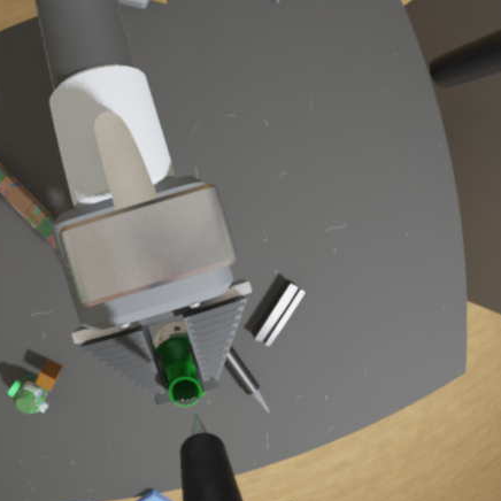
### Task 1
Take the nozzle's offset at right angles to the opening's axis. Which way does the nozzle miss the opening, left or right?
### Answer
right

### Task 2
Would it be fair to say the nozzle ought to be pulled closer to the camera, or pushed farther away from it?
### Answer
pulled
